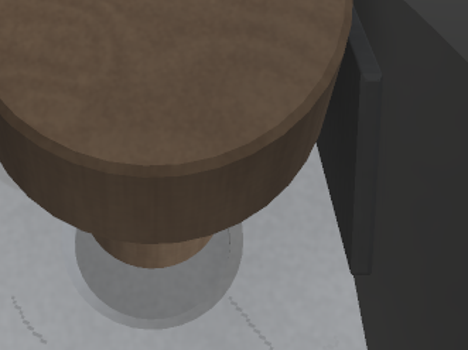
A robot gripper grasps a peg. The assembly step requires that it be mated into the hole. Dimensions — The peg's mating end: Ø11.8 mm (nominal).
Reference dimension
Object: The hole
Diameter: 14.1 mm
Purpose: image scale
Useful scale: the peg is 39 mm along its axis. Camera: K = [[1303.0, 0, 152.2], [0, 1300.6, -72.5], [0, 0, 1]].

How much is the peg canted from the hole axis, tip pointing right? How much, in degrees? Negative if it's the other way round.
0.0
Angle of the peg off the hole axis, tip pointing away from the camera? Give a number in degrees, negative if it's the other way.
0.0
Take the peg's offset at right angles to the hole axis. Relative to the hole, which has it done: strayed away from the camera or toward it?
away
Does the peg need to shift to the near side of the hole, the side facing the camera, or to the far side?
near
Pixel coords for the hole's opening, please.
(152, 237)
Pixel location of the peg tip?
(152, 199)
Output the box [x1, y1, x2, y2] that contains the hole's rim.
[74, 162, 230, 316]
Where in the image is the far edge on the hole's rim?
(152, 162)
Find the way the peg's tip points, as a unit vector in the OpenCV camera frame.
[0.00, 0.50, 0.86]
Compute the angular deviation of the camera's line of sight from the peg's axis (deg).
18.5°
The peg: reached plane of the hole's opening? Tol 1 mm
No
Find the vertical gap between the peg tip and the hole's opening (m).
0.0081 m
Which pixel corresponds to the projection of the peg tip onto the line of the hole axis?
(152, 208)
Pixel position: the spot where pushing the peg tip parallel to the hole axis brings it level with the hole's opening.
(152, 228)
